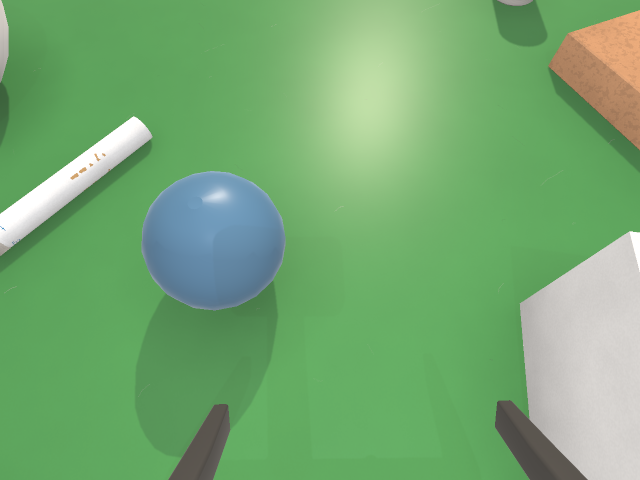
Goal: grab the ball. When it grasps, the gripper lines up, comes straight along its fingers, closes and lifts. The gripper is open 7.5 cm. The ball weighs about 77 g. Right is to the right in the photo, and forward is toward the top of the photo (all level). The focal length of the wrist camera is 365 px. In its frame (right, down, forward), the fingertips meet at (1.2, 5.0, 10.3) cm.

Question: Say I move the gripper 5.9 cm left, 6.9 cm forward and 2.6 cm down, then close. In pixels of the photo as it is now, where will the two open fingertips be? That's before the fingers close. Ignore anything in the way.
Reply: (126, 244) and (298, 241)

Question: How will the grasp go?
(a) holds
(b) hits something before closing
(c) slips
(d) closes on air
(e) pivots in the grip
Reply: a
